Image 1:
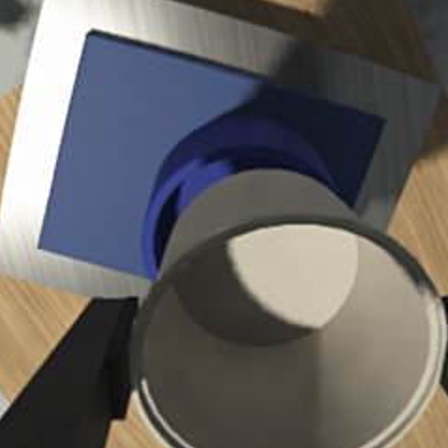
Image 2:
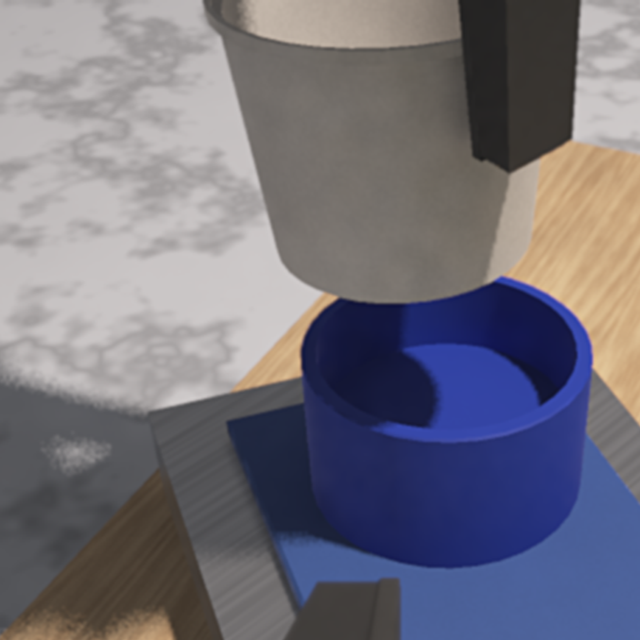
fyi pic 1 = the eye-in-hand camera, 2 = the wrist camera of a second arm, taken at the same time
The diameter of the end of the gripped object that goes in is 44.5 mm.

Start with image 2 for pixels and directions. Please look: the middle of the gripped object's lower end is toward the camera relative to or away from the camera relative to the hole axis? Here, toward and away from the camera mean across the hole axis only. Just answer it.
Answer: Toward
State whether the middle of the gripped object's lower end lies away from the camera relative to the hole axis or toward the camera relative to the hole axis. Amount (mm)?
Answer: Toward, 2.1 mm
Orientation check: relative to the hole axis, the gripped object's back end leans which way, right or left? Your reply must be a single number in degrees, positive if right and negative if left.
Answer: -2.4
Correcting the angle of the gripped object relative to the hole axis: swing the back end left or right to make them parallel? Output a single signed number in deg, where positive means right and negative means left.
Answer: 2.4
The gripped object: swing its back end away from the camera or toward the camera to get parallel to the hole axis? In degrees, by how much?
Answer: Toward, 1.2°
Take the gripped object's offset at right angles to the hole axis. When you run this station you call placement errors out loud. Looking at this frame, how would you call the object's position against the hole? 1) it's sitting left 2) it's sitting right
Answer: 1
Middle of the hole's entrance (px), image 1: (246, 247)
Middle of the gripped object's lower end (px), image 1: (264, 263)
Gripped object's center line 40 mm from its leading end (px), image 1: (289, 358)
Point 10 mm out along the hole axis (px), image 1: (248, 263)
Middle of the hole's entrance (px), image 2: (446, 346)
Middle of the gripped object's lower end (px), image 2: (404, 234)
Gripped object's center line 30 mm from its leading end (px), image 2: (392, 65)
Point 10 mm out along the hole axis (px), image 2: (446, 301)
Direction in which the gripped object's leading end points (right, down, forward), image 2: [0.03, 0.76, 0.65]
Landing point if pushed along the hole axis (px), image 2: (407, 353)
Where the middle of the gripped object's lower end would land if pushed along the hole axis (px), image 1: (258, 221)
